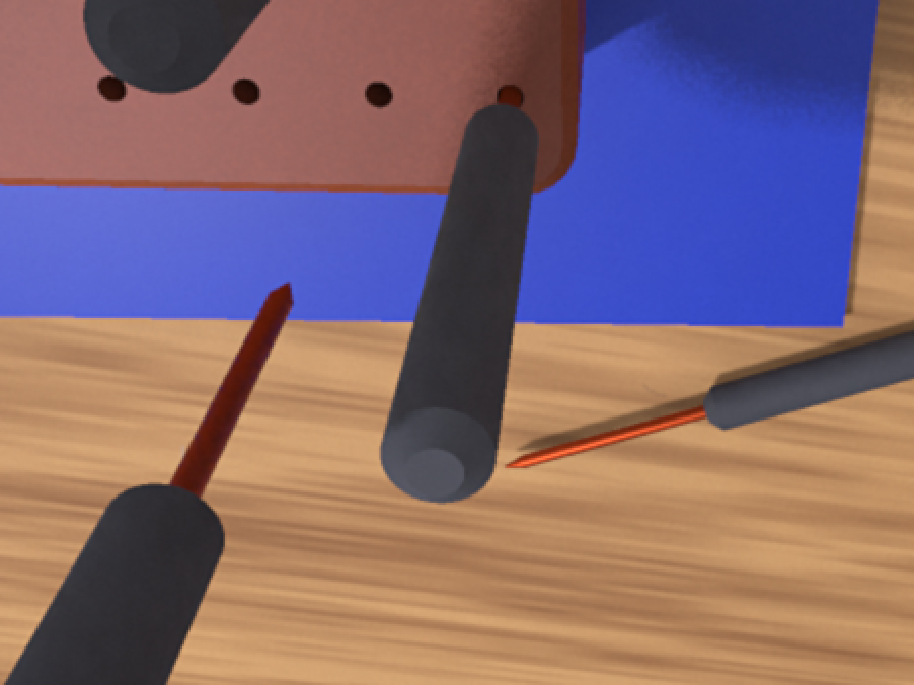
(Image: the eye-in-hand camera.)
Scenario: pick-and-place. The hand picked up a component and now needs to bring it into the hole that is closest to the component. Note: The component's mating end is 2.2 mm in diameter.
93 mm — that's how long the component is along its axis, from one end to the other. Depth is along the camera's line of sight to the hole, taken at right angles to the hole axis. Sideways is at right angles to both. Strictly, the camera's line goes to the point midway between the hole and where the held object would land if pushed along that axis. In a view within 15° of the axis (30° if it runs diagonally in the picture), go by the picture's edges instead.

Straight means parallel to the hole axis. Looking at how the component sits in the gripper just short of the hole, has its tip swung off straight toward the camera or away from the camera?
Its tip has swung 2° away from the camera.
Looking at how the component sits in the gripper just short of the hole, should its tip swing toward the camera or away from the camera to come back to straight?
Its tip should swing 2° toward the camera.
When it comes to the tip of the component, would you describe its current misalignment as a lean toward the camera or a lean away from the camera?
Away
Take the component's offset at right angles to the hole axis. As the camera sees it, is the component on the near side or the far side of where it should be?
the far side
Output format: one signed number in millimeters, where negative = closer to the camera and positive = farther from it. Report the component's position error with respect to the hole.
4.7
